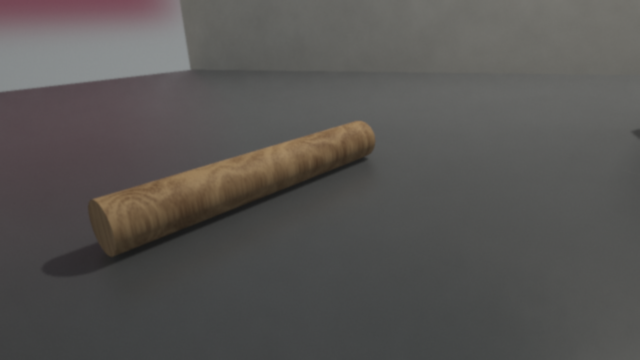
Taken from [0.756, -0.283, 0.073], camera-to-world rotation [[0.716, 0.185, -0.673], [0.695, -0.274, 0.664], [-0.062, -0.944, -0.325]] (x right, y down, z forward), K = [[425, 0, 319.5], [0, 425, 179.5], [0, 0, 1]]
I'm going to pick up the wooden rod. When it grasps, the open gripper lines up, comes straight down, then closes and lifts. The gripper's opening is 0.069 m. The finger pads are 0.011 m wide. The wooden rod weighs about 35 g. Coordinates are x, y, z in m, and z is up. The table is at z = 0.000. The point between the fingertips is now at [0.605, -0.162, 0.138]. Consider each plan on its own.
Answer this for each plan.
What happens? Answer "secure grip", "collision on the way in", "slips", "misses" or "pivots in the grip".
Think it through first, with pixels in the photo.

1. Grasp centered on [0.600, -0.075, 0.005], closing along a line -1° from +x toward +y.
Open fingertips: [339, 137] and [428, 152]
Their height above the table: 0.005 m
Way in: clear.
Between the pads: nothing. They close 0.007 m to the side of it.
Answer: misses

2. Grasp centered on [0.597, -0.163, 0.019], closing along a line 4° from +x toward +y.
Open fingertips: [218, 146] and [318, 165]
Their height above the table: 0.019 m
Way in: clear.
The fingers overlap it by 0.003 m from their tips.
They meet a corner or a slope.
That's too steep for friction to hold.
Answer: slips

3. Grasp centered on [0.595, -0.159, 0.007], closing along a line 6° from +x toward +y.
Open fingertips: [224, 166] and [324, 187]
Their height above the table: 0.007 m
Way in: clear.
The fingers overlap it by 0.015 m from their tips.
Width at the pads: 0.022 m
Once gripped, the pads press on it head-on.
Weight: about 35 g
Center of mass: [263, 172], 0.005 m horizontally from the middle of where it's gripped
The pads can hold that.
Answer: secure grip
